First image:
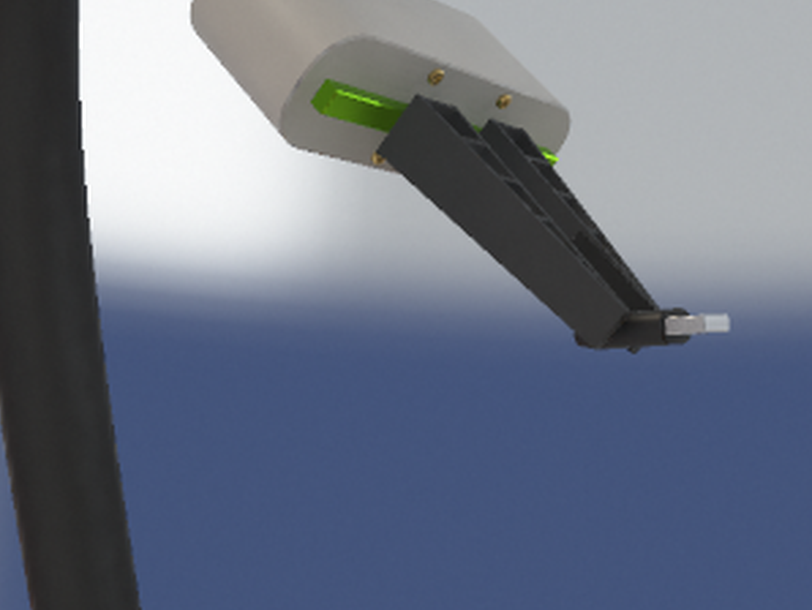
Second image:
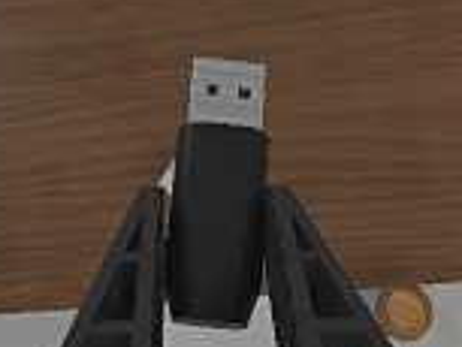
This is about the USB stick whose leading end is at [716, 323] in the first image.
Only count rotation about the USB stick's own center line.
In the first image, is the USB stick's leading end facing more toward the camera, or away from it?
Toward

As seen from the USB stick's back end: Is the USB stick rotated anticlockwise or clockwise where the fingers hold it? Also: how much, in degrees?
5° clockwise

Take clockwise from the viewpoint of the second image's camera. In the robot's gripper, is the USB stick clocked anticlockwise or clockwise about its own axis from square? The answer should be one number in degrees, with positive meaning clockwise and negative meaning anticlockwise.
5

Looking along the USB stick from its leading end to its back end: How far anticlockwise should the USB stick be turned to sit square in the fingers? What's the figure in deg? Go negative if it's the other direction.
-5
